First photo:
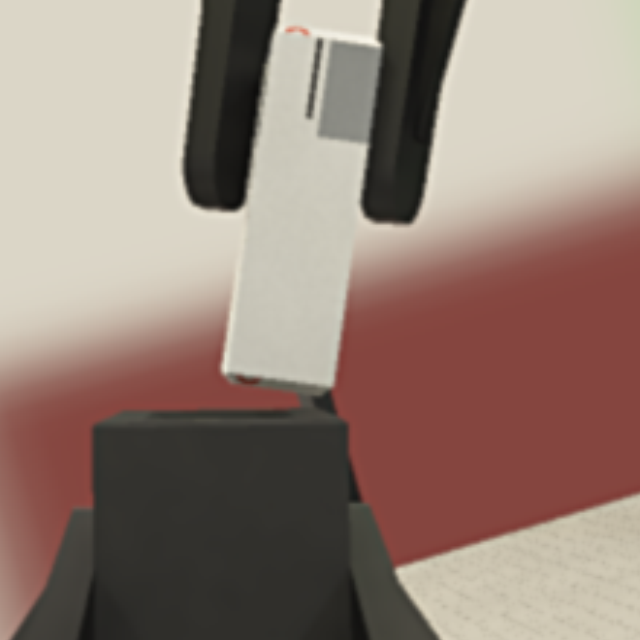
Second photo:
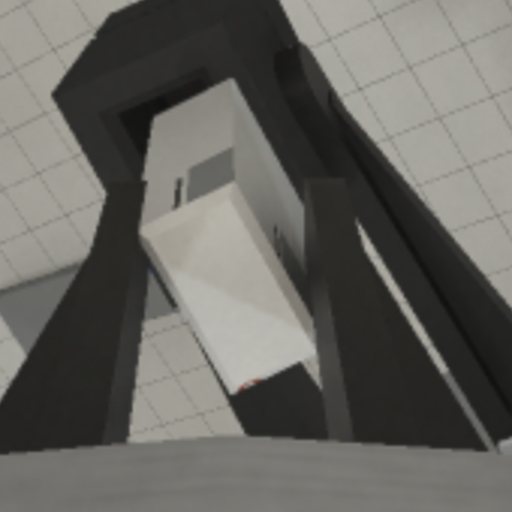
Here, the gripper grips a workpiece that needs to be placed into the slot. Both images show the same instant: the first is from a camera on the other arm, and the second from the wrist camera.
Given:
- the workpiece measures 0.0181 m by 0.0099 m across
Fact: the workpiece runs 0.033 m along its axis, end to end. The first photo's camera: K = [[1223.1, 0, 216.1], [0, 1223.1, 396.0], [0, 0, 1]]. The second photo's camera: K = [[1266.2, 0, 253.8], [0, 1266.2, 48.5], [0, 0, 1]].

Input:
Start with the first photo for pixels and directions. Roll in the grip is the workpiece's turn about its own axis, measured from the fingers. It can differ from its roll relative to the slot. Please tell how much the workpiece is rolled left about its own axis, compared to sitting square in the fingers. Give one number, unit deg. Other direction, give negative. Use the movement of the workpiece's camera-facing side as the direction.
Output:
-28
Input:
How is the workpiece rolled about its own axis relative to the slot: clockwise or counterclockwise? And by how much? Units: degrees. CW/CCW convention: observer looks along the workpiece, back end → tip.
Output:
1° counterclockwise
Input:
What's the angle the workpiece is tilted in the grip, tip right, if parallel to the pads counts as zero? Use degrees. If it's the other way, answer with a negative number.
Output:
0
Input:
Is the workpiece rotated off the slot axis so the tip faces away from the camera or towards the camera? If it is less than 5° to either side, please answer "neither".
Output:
neither
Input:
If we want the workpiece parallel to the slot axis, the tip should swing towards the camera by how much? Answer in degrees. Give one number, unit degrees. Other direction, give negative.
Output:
0
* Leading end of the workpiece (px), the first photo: (271, 388)
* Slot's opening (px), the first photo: (219, 414)
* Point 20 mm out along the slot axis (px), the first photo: (216, 212)
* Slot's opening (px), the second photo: (194, 171)
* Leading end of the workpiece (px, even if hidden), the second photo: (231, 162)
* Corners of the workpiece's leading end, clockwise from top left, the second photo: (165, 118), (228, 86), (294, 206), (233, 236)
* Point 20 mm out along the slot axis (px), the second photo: (163, 254)
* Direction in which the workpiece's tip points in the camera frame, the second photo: [-0.02, -0.26, 0.96]
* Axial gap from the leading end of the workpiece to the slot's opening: 2.5 mm
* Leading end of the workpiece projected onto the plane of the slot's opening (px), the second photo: (233, 153)
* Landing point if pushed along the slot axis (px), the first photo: (272, 413)
